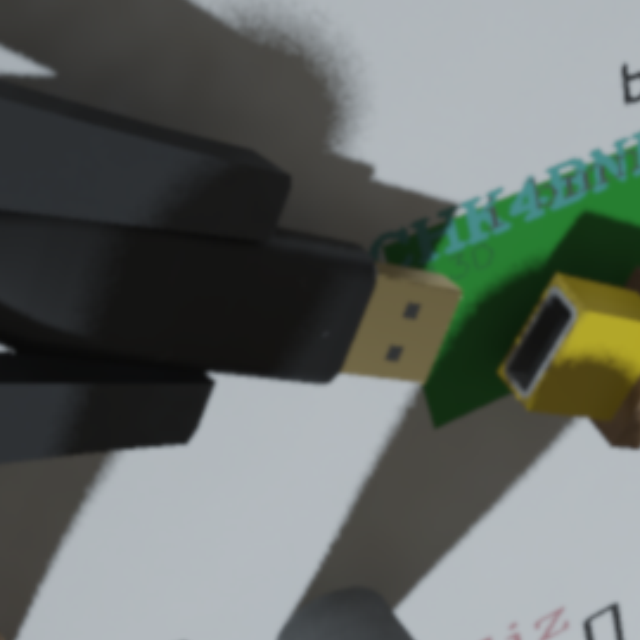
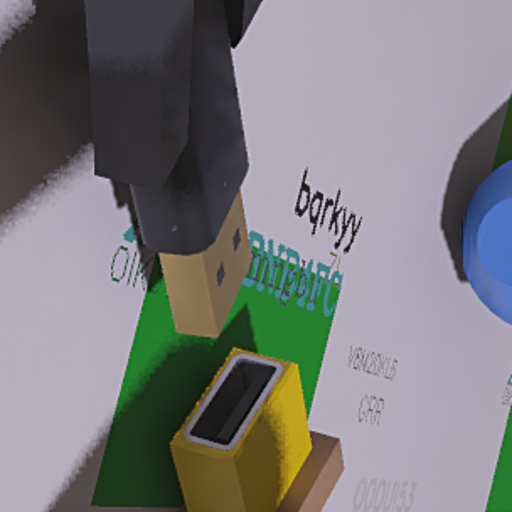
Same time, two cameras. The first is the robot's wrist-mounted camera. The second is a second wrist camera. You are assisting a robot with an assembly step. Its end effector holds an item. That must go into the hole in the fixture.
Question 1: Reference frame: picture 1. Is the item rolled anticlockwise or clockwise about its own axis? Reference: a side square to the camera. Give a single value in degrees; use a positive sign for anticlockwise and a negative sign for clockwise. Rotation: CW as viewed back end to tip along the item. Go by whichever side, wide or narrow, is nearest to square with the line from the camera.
-21
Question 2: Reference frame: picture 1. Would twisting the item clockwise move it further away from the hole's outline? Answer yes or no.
No
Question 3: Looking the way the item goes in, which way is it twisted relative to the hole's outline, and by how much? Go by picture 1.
Counterclockwise, 10°
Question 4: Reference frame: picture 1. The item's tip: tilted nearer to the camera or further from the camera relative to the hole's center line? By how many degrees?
further, 1 deg
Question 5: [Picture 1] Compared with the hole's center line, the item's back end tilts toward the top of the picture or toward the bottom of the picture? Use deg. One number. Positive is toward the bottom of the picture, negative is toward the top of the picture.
1
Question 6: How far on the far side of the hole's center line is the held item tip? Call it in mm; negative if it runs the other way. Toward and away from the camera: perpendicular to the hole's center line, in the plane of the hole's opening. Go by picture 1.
-0.5
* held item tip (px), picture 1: (434, 329)
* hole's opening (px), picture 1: (539, 342)
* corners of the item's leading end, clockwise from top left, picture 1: (443, 274), (464, 291), (425, 385), (404, 366)
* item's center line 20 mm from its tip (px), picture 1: (274, 304)
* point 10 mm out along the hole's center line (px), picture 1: (475, 331)
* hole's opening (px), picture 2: (234, 400)
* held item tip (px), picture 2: (215, 296)
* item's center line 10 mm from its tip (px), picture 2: (200, 221)
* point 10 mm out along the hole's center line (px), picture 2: (219, 335)
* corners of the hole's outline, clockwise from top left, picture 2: (239, 357), (278, 367), (228, 447), (187, 434)
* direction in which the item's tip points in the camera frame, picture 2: [0.18, 0.75, 0.63]
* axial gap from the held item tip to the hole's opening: 16.1 mm
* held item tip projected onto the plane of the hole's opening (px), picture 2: (238, 404)
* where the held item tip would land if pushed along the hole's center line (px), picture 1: (541, 348)
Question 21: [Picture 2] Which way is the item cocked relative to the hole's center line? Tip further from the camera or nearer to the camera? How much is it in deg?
further, 1 deg
